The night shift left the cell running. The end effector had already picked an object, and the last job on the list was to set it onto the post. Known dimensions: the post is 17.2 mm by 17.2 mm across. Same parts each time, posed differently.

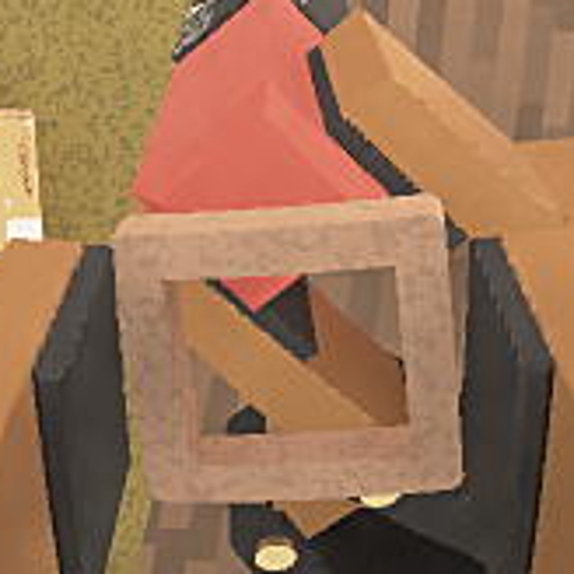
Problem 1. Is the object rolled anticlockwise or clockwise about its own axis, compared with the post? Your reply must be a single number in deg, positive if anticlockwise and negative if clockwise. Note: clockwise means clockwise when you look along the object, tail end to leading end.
-35

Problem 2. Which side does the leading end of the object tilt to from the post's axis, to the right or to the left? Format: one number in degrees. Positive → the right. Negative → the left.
5

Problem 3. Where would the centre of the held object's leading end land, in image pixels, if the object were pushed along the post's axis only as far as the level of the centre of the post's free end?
(293, 274)

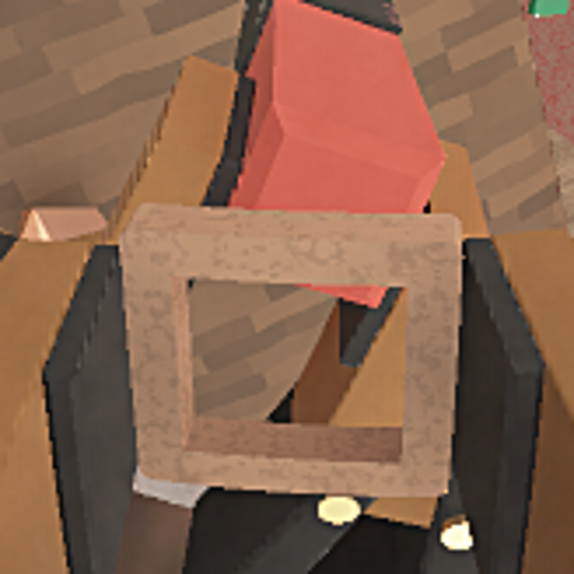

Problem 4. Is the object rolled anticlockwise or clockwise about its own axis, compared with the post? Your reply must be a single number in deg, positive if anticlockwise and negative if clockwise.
21

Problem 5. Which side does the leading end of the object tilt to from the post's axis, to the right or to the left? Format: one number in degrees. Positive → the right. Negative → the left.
7

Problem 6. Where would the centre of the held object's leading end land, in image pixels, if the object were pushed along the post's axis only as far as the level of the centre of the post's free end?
(296, 268)

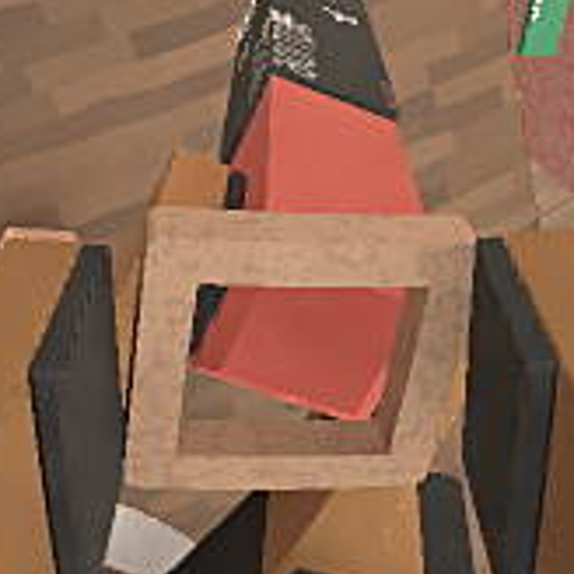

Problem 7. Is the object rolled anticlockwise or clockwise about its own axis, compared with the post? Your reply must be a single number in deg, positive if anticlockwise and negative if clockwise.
16

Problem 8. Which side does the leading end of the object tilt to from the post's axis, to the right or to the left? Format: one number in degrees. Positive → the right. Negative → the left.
-9

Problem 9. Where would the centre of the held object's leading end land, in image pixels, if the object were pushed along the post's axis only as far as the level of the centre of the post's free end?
(289, 307)

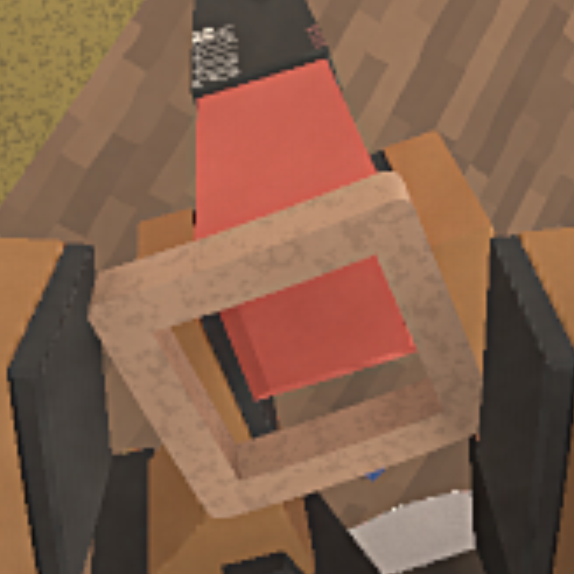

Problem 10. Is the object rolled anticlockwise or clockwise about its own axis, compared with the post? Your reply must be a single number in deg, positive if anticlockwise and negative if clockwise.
4

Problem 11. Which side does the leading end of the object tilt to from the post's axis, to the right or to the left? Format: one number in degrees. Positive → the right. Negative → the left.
0

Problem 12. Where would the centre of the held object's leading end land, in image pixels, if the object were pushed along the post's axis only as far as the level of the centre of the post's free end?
(291, 306)

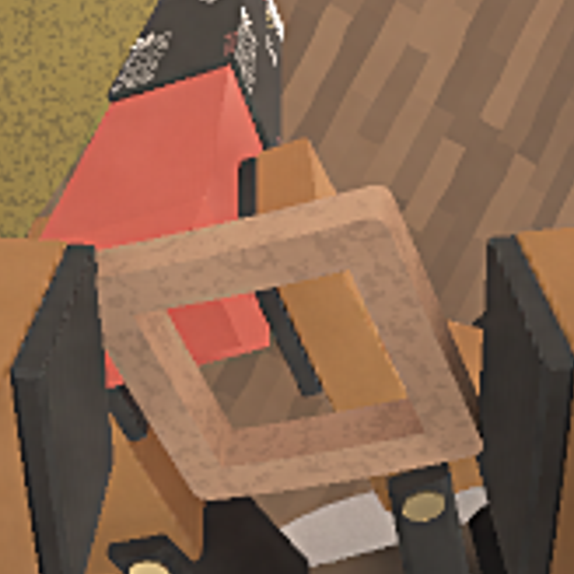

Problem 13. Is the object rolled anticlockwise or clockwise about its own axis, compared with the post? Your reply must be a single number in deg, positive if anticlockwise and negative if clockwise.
1

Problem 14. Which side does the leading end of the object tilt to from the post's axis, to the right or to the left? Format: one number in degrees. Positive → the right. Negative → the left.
8

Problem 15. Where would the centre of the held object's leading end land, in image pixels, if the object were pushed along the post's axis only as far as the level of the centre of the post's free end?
(289, 277)

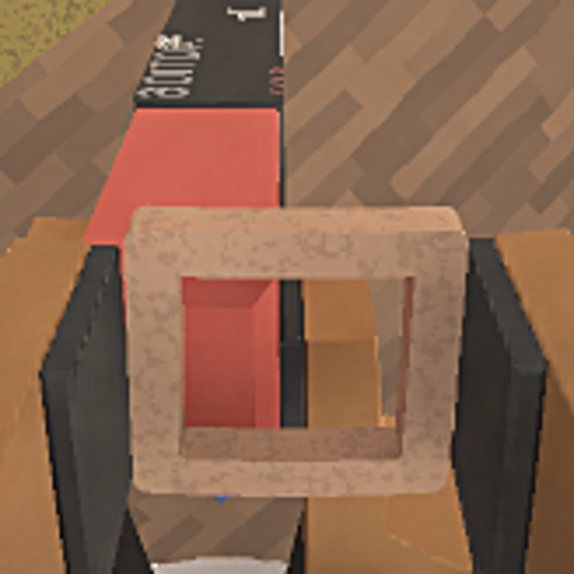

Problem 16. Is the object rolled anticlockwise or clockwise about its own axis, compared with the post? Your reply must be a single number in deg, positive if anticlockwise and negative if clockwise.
-2

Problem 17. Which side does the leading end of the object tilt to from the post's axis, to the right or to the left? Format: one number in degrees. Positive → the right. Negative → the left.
0

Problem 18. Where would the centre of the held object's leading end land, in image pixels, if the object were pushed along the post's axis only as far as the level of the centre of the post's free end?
(292, 342)

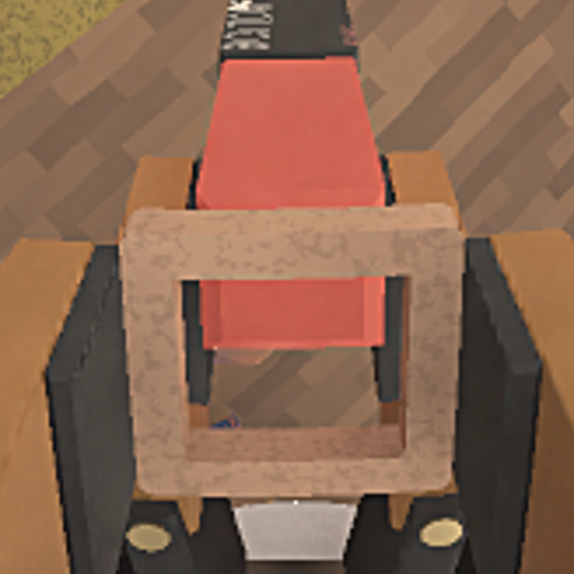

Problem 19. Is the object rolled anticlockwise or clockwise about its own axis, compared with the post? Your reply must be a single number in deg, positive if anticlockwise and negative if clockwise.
0

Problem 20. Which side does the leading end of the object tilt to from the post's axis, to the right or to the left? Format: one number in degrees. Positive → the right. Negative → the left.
0

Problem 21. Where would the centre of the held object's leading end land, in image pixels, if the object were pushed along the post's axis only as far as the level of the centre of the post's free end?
(292, 281)

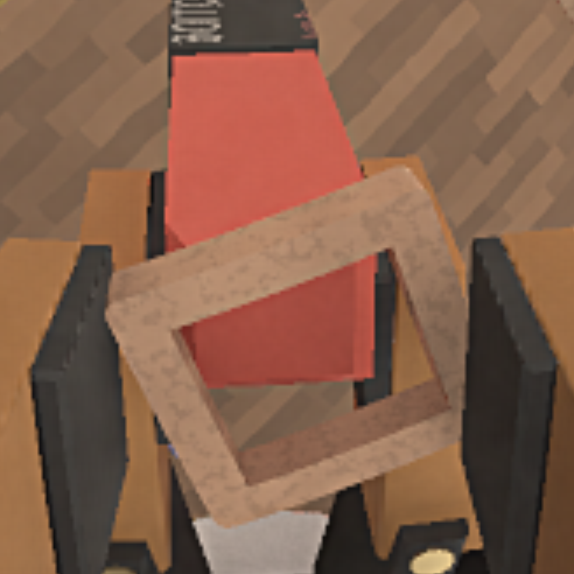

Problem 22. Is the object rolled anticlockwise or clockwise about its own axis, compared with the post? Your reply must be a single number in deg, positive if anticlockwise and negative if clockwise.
18

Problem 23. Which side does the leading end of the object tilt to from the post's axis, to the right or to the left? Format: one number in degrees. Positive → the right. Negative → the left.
-6

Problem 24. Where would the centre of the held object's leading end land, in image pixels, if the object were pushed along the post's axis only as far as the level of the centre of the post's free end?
(303, 332)
